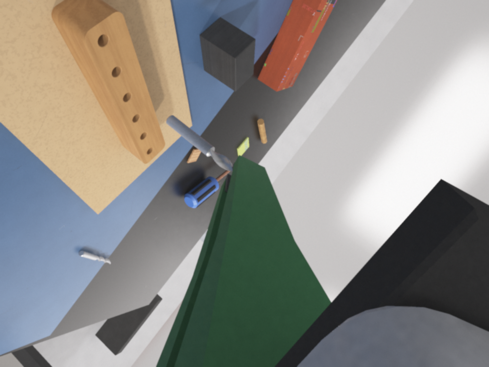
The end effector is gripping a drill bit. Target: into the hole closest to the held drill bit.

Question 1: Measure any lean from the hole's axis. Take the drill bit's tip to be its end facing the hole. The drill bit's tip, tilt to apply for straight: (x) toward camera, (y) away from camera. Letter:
x
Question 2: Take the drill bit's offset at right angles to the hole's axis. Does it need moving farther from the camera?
No.
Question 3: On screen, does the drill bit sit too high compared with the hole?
No
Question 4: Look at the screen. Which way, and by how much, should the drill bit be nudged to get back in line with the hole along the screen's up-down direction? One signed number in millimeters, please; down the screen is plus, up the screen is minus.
-3.4 mm
